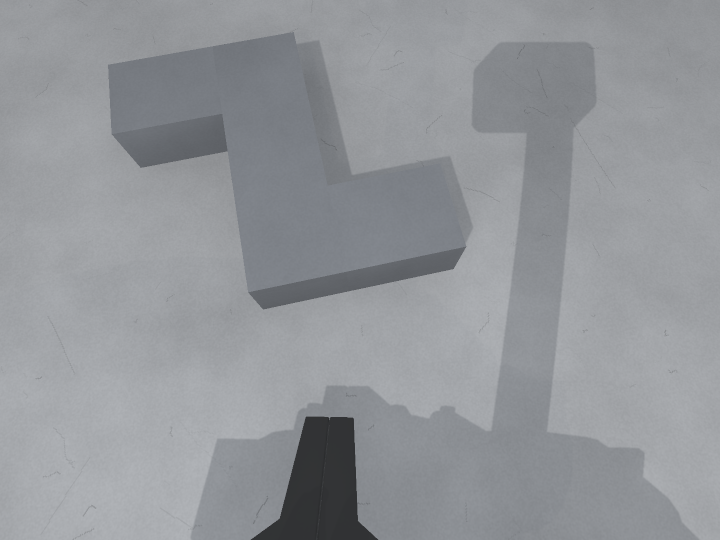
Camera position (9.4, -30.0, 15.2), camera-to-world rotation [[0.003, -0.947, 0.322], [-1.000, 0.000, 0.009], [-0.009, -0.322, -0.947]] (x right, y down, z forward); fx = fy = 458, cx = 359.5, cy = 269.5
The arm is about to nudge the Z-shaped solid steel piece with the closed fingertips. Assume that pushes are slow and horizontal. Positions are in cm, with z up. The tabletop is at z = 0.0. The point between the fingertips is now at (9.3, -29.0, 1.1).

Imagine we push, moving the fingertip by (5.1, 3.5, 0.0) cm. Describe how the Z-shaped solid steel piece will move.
It slides, and turns clockwise by about 10° (seen from above).

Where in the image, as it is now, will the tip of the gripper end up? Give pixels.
(226, 262)

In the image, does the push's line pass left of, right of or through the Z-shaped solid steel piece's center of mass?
Left of it
